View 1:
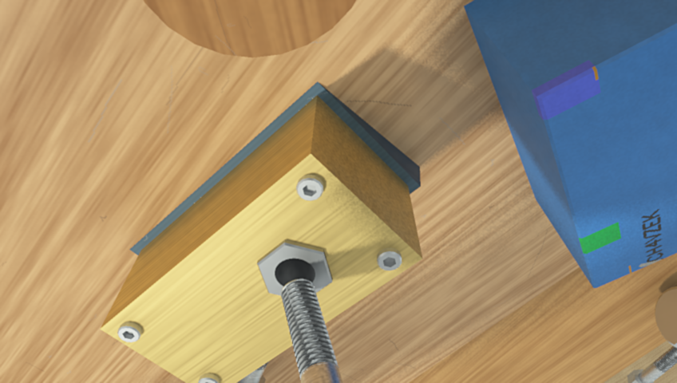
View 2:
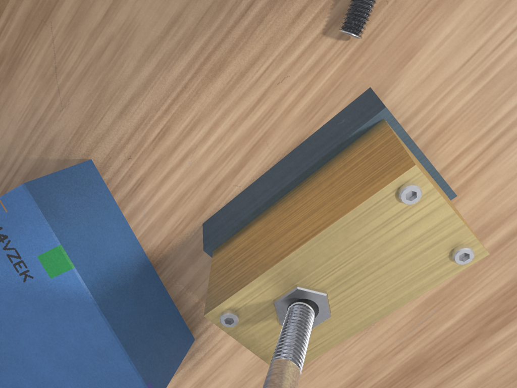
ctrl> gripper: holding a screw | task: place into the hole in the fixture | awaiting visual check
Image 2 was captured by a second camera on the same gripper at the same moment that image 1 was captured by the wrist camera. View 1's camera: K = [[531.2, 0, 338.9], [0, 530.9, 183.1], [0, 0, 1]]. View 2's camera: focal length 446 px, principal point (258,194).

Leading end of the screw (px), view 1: (297,290)
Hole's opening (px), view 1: (294,274)
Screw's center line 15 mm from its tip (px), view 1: (311,343)
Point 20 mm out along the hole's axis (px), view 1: (287,340)
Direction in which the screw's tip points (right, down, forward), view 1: [-0.26, -0.58, 0.77]
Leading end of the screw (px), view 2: (301,312)
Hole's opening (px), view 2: (302,310)
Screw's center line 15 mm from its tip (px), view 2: (291,349)
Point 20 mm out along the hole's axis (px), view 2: (309,367)
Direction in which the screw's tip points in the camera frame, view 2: [0.26, -0.39, 0.88]
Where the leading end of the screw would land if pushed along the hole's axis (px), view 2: (300,305)
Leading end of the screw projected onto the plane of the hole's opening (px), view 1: (298,281)
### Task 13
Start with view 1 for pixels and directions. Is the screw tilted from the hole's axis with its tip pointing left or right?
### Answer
Left
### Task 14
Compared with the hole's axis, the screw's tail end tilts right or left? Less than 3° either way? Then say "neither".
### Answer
Right
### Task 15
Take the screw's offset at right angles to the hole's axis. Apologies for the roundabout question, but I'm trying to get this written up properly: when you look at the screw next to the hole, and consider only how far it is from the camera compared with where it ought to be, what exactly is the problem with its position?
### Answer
It's too far from the camera
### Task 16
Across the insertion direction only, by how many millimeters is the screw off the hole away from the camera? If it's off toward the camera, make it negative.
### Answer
+2.1 mm
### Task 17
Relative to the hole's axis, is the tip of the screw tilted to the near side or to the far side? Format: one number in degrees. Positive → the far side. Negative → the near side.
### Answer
-4
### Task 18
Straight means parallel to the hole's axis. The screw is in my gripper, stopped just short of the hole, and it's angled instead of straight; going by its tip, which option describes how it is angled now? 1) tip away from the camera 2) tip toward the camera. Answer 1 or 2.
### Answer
2
